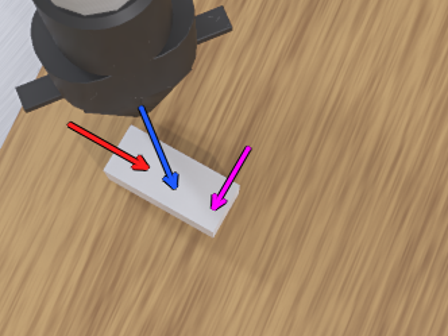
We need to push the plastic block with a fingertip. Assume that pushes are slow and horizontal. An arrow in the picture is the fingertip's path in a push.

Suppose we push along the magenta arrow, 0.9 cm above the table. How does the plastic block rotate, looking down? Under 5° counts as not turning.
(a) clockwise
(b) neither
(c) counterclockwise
a
